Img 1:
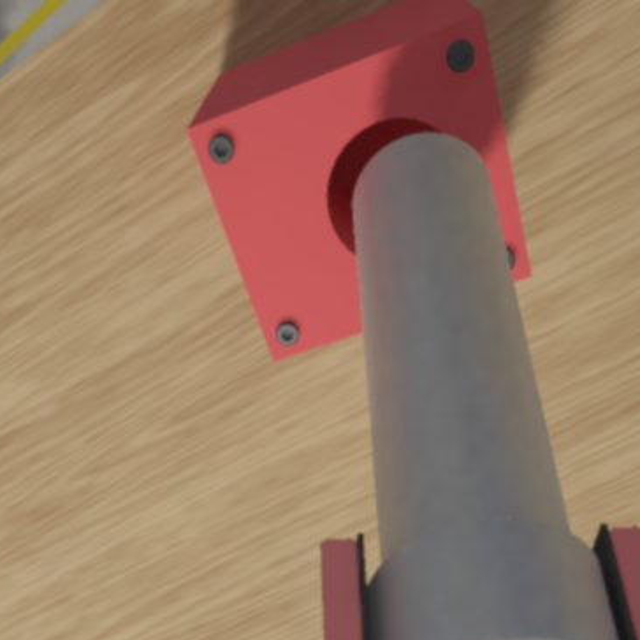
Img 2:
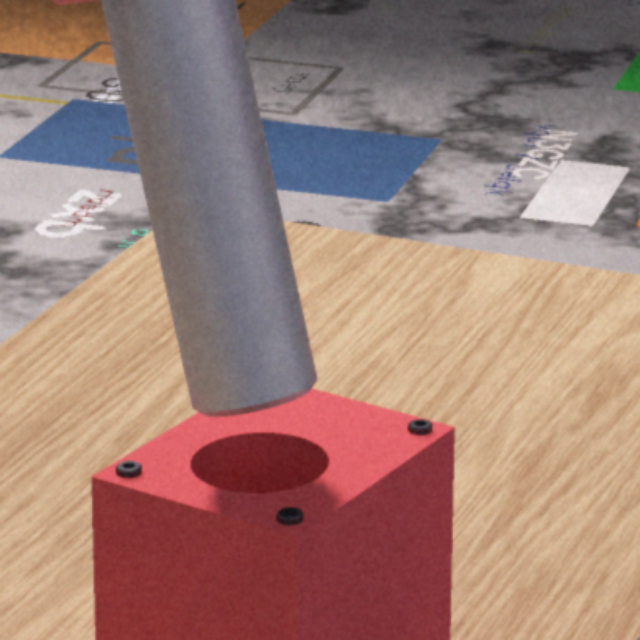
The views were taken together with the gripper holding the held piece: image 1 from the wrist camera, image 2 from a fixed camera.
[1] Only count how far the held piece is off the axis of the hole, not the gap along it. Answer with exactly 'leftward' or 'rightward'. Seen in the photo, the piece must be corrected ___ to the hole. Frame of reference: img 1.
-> leftward
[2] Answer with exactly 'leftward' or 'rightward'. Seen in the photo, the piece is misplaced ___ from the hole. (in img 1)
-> rightward
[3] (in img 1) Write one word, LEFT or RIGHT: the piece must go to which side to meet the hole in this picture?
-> LEFT
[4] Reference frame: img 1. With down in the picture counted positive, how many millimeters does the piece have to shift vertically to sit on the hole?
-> 3.8 mm
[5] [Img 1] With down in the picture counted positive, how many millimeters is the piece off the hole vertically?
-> -3.8 mm
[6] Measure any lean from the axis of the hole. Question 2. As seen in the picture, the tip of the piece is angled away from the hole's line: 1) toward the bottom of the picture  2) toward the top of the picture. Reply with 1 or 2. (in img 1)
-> 2
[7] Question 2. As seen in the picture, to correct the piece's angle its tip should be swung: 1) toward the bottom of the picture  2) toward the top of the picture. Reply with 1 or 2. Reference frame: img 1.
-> 1
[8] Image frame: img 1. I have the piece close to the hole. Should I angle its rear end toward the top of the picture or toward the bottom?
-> Top
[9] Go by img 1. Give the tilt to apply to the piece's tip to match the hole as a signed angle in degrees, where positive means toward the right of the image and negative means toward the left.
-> +2°
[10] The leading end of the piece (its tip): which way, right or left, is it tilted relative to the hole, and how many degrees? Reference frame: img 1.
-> Left, 2°
